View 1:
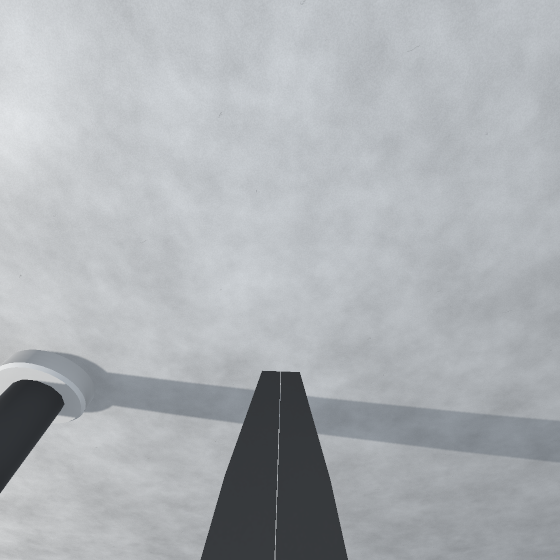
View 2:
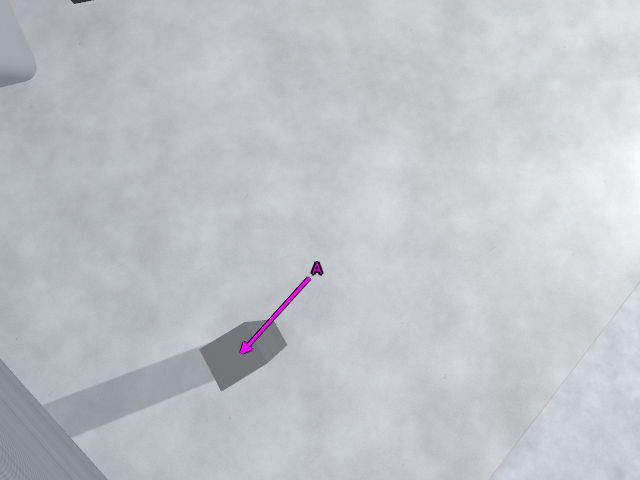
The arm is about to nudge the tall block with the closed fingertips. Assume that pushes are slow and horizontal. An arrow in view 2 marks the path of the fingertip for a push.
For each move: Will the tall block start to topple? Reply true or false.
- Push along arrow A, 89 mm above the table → true
